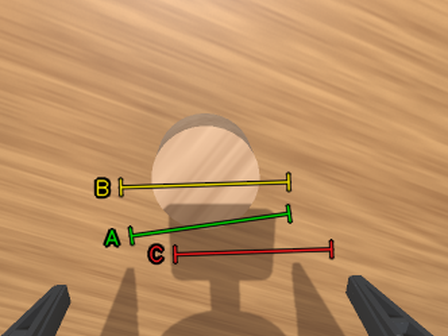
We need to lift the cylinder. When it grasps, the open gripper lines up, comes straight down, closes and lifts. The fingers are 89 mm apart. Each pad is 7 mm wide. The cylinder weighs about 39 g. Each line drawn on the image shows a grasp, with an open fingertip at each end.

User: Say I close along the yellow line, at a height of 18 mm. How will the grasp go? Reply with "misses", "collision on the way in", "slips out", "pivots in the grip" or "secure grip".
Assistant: secure grip
